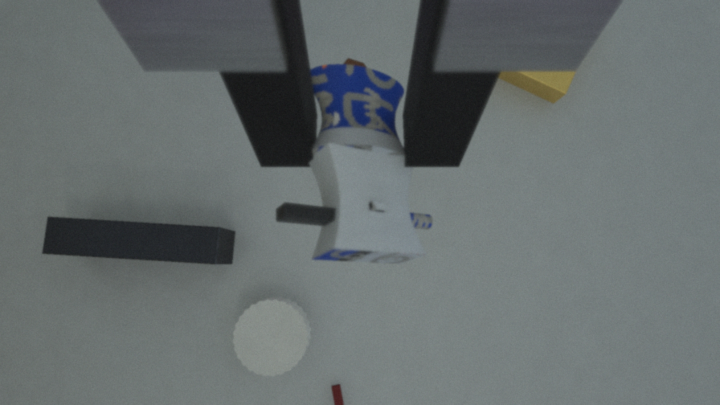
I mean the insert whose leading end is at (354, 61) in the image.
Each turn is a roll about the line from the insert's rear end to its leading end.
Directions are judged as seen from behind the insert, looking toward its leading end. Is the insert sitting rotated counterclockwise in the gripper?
No
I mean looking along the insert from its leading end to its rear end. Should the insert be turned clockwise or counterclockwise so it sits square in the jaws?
Clockwise
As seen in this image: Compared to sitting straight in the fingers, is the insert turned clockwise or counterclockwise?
Clockwise
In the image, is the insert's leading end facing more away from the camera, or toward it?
Away
